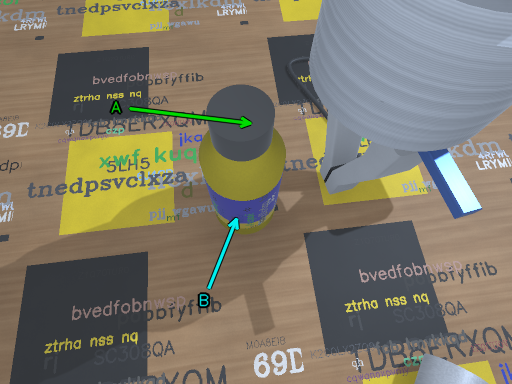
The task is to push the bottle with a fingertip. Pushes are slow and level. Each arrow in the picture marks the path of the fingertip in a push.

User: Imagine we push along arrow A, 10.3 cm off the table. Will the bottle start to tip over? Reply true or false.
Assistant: true
